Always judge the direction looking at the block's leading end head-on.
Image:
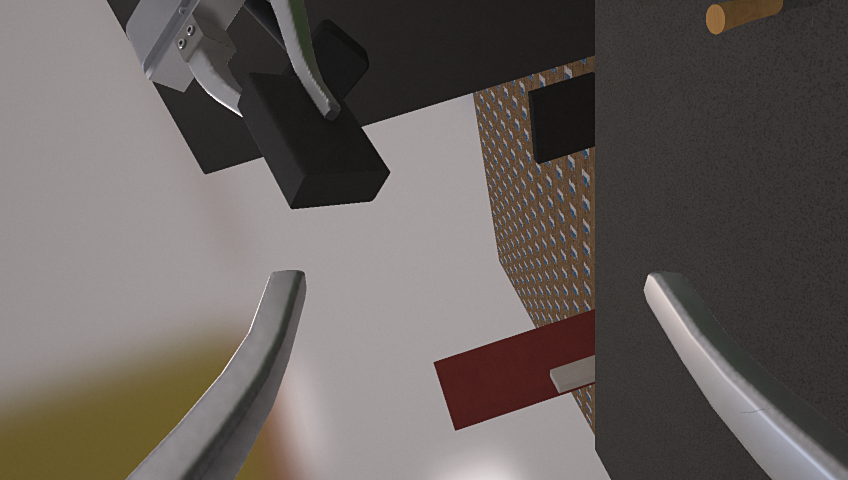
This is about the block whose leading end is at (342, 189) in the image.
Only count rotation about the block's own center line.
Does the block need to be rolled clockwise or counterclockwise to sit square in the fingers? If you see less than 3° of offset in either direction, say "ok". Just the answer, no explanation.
Clockwise
